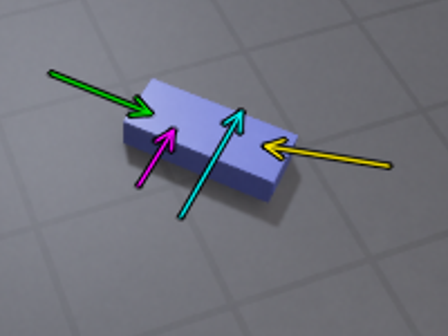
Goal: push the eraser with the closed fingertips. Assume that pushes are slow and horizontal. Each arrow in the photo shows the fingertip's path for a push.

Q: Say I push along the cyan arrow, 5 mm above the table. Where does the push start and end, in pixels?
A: From (180, 216) to (241, 112)

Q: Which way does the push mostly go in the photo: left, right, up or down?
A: up

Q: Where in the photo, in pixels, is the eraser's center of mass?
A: (209, 139)

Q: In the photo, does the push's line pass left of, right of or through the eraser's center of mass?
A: Right of it

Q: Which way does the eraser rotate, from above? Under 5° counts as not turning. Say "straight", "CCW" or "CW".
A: CCW
